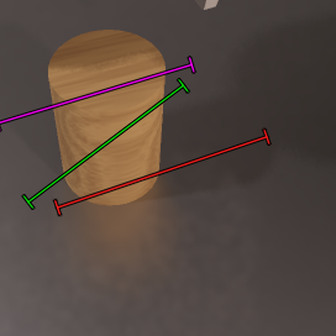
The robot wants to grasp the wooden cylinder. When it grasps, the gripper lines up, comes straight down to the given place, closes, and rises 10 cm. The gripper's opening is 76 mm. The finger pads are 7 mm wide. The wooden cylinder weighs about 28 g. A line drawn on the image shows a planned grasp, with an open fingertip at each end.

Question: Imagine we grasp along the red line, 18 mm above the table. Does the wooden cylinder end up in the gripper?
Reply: No
